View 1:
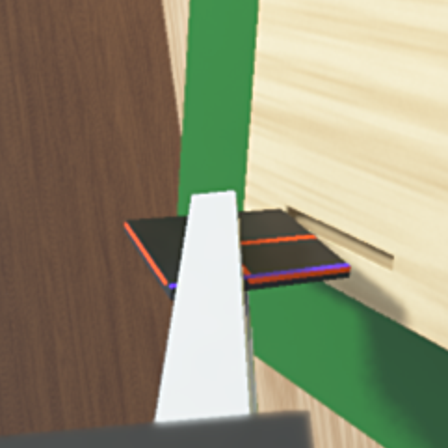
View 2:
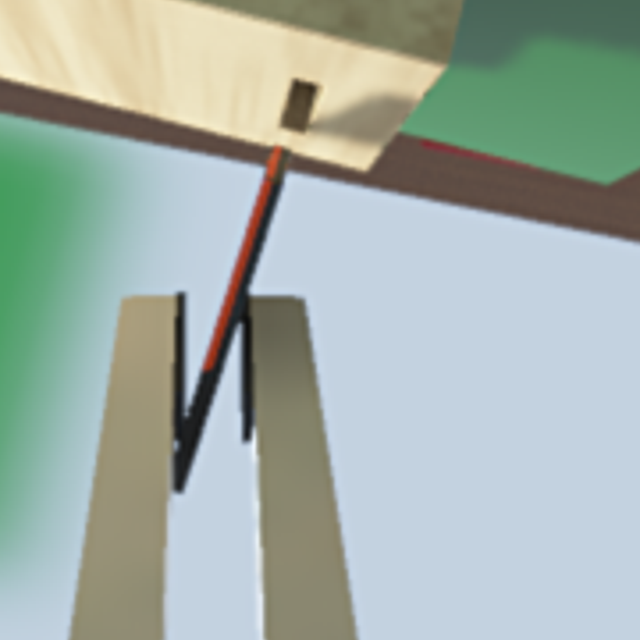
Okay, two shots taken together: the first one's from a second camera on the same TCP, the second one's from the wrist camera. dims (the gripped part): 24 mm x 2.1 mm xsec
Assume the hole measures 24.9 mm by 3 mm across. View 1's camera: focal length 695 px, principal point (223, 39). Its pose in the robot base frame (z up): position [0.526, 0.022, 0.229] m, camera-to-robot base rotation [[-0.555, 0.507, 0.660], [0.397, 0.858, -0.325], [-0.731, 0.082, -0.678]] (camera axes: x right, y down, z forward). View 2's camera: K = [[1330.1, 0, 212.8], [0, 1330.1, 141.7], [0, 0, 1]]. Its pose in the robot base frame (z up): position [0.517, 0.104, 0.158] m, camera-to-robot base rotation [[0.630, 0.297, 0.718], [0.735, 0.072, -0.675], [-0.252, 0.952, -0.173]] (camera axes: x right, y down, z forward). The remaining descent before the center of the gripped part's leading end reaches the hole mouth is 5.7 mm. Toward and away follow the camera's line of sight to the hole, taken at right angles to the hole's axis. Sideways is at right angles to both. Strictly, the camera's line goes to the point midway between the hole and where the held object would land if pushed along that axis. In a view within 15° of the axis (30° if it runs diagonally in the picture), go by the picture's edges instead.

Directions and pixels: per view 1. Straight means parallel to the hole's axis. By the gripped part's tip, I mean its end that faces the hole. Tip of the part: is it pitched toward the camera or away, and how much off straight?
Toward, 13°

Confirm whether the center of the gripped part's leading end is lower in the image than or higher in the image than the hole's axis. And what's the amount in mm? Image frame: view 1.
higher, 1 mm

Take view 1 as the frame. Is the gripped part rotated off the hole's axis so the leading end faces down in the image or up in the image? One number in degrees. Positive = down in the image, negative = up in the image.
14

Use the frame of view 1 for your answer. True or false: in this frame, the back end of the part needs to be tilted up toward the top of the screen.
False

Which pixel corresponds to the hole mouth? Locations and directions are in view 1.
(335, 236)

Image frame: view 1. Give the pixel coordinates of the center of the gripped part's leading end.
(313, 240)

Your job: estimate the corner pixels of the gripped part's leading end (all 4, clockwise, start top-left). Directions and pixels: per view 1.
(281, 208), (352, 265), (350, 277), (280, 218)

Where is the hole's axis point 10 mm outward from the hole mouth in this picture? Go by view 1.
(300, 252)

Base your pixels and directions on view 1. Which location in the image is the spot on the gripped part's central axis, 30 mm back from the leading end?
(157, 255)

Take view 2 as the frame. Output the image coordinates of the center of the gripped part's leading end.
(278, 162)

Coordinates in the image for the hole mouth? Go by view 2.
(300, 109)

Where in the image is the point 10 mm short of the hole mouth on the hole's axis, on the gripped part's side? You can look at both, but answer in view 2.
(276, 203)

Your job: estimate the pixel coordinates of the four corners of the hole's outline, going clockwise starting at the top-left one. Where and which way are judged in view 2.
(294, 78), (325, 86), (305, 135), (279, 128)

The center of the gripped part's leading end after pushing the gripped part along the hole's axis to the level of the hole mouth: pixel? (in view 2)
(292, 109)

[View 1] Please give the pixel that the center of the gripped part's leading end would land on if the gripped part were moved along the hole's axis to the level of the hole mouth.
(332, 231)
